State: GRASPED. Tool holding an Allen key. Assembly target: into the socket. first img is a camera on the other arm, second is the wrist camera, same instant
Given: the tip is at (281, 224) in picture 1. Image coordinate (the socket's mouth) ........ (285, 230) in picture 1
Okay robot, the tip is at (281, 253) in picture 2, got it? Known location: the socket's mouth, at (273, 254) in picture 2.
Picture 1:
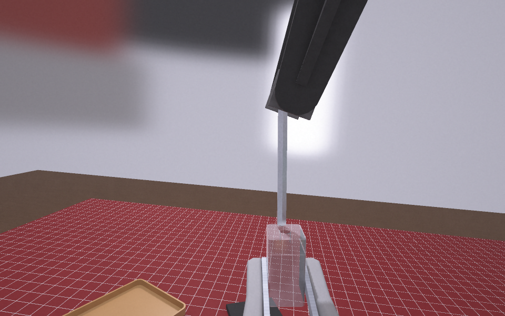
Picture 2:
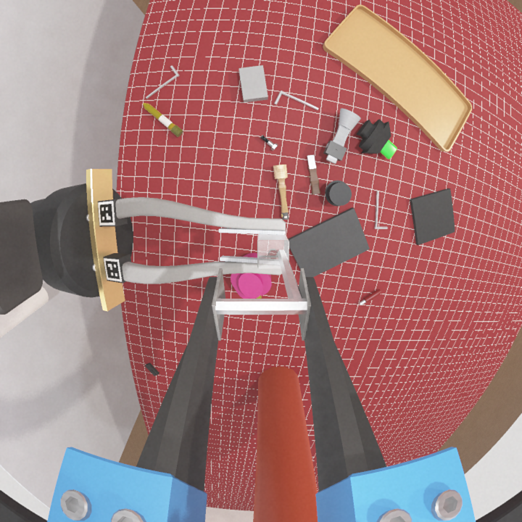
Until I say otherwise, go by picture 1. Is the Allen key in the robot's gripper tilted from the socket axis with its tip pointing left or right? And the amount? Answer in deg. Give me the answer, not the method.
right, 0.2°
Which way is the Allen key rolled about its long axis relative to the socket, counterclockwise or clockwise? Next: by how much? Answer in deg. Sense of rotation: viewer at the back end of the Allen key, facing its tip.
Hard to tell from this view: somewhere between 4.0° clockwise and 24.0° counterclockwise. A closer look or another angle would help.
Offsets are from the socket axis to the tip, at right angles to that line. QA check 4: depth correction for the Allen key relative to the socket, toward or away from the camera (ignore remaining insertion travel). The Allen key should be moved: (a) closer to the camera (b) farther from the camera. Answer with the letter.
a
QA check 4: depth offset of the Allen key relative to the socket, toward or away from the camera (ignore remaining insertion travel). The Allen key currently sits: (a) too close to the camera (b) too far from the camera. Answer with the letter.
b
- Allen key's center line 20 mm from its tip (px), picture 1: (282, 172)
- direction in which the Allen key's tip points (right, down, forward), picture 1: [0.00, 0.99, 0.14]
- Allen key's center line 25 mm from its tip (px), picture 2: (286, 269)
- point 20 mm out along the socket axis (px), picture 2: (275, 268)
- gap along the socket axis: 1.0 mm
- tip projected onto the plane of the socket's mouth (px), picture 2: (281, 252)
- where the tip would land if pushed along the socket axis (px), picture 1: (281, 227)
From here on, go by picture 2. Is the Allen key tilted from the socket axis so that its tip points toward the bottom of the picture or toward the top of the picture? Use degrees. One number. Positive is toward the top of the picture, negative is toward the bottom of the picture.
-0.2
